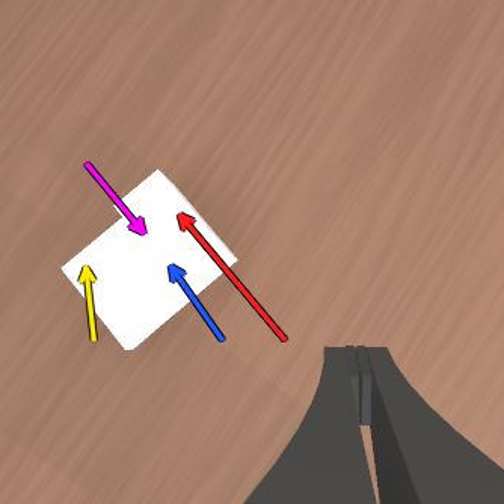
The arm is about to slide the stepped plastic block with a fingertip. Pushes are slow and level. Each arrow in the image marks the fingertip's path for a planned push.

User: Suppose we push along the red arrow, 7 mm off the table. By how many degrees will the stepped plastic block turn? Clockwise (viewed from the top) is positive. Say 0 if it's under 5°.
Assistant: -43
